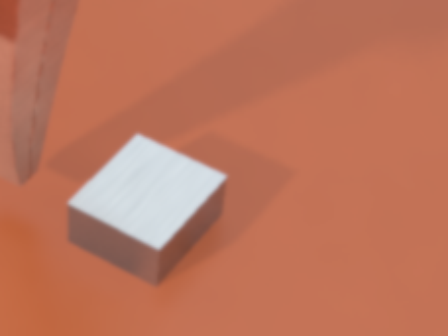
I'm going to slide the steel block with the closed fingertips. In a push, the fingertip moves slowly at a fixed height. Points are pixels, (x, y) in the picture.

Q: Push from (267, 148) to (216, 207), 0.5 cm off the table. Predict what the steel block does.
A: It slides, and turns clockwise by about 10° (seen from above).
